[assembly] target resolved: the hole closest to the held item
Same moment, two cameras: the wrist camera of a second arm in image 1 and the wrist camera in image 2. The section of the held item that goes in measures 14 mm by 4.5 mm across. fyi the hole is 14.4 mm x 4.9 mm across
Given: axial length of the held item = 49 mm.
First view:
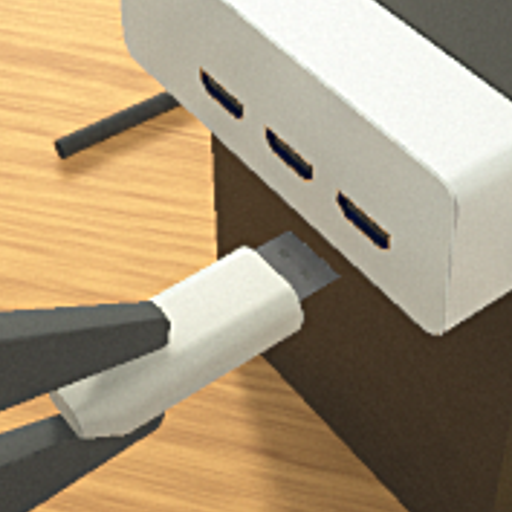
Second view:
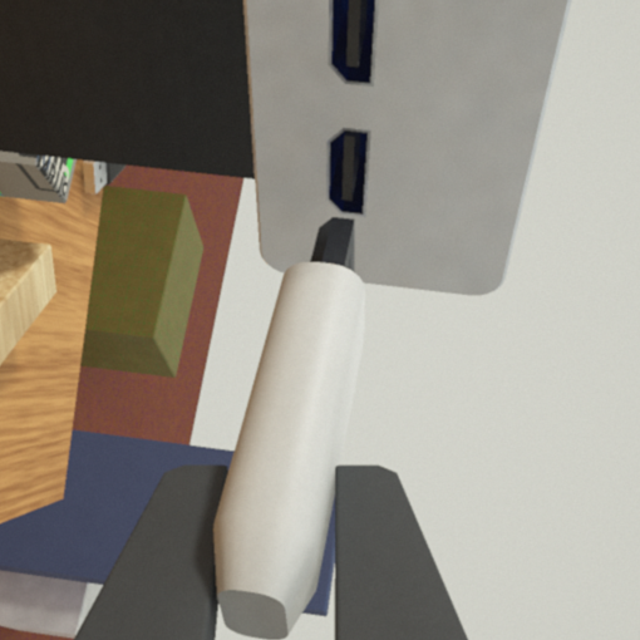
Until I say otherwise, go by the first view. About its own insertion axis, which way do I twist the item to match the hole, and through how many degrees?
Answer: Clockwise, through 2 degrees.
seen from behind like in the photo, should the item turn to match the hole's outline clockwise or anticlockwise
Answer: clockwise
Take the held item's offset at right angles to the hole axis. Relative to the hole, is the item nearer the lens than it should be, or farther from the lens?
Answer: Nearer
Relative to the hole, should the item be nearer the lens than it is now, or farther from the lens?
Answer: Farther
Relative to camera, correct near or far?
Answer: Far
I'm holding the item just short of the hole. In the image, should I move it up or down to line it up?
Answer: up
